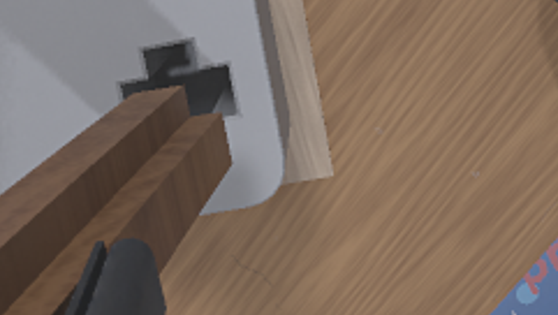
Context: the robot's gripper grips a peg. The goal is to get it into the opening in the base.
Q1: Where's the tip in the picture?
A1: (170, 146)

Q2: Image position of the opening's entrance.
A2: (178, 100)

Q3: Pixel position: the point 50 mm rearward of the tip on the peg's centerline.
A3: (103, 218)

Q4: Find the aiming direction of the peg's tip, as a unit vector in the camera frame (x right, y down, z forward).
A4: [0.11, -0.31, 0.94]

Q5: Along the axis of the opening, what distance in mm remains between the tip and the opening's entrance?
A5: Unclear from nearly end-on: roughly 5 to 31 mm. A look from the side would settle it.

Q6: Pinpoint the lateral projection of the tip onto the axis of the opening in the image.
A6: (164, 120)

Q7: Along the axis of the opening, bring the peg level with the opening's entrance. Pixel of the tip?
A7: (183, 124)

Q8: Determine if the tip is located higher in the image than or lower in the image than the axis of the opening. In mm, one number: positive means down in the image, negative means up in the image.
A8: +6.1

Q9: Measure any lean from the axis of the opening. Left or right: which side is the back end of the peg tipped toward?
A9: Left

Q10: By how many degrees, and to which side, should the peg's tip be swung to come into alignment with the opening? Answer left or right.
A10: 6 degrees, left

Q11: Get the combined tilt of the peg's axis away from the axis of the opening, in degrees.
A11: 6 degrees
